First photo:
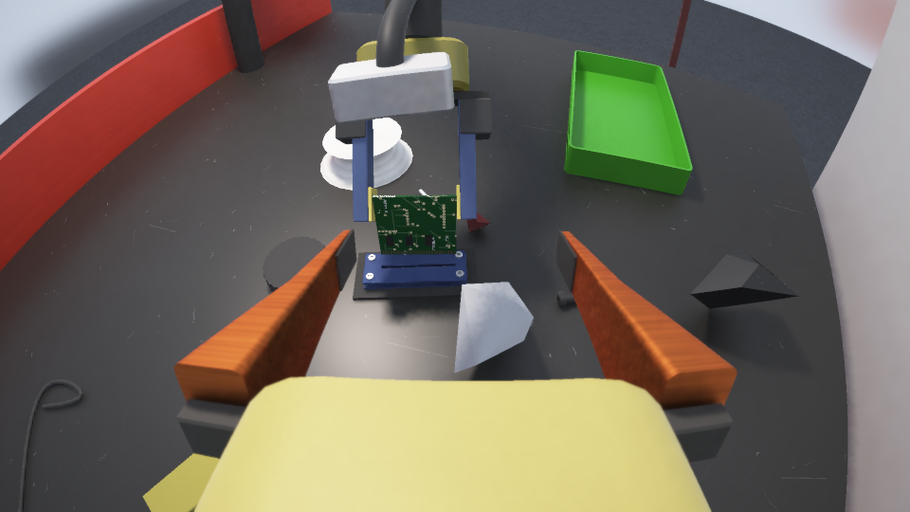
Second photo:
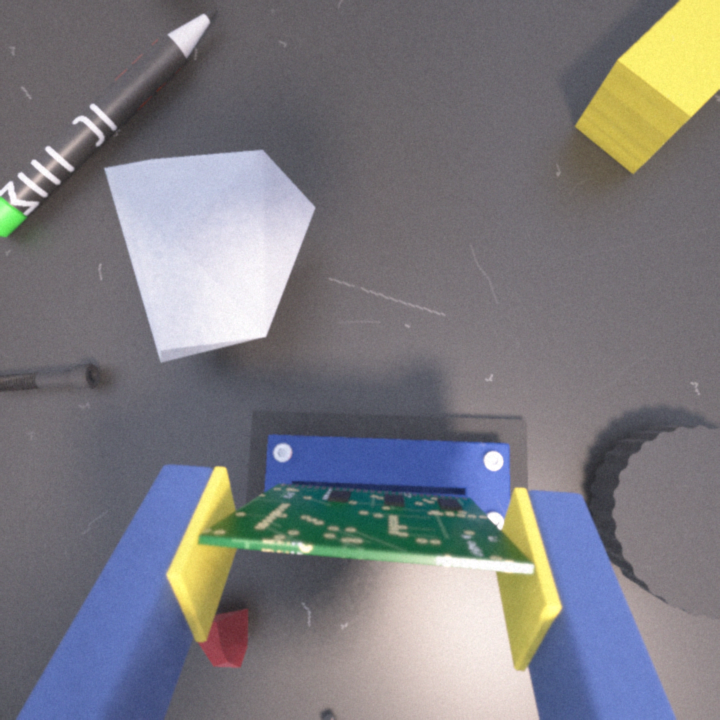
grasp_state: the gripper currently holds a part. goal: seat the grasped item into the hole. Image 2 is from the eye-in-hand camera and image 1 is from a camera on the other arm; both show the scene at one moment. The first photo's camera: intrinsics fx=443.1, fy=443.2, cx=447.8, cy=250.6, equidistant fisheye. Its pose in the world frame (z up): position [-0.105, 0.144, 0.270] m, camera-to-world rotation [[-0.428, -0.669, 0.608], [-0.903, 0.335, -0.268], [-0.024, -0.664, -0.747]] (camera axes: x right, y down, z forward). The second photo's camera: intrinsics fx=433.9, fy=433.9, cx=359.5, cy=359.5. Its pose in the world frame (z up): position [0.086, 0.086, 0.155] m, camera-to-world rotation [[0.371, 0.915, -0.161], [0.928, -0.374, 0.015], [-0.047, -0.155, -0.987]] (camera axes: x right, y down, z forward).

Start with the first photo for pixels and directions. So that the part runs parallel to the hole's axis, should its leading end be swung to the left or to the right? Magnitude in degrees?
Right, 1.3°
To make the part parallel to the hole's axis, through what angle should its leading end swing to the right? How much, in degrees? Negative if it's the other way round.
1.3
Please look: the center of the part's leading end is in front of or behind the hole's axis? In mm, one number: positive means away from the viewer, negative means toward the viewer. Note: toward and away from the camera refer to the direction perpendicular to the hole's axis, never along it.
-0.5
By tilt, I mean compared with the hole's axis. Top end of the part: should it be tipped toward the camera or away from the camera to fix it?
toward
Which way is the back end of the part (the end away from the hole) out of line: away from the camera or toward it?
Away from the camera
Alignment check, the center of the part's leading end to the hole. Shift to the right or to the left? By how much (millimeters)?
Left, 1.2 mm
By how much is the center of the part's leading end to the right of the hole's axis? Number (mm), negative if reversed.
1.2
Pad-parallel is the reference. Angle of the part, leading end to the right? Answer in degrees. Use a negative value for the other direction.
-1.3
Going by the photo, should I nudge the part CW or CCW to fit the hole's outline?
Nudge it 1.6° CCW.
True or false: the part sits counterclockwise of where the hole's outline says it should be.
False.
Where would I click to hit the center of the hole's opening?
(418, 265)
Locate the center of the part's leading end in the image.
(418, 253)
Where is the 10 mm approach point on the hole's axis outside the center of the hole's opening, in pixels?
(417, 256)
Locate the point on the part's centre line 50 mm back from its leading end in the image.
(414, 201)
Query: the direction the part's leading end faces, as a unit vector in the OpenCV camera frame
[0.01, 0.69, 0.72]
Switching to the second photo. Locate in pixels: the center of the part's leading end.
(372, 493)
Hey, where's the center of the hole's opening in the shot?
(377, 488)
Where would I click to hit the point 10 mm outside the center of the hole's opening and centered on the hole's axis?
(377, 492)
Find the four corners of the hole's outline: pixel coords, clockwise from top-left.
(291, 480), (465, 488), (465, 495), (291, 488)
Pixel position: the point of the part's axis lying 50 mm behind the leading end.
(362, 544)
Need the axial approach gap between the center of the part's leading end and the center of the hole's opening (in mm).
13.9 mm
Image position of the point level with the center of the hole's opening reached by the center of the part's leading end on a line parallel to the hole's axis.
(373, 486)
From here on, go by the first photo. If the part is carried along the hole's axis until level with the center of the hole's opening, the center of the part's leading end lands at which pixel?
(419, 265)
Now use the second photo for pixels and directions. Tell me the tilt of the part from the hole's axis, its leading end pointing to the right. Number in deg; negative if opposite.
1.1
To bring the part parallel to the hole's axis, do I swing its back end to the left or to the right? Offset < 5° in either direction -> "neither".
neither
